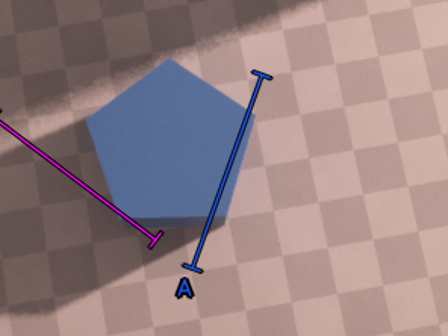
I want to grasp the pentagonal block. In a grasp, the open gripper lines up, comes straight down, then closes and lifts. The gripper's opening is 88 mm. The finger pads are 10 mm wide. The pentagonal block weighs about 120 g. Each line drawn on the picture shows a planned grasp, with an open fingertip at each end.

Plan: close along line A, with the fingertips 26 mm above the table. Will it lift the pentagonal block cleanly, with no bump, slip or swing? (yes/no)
yes
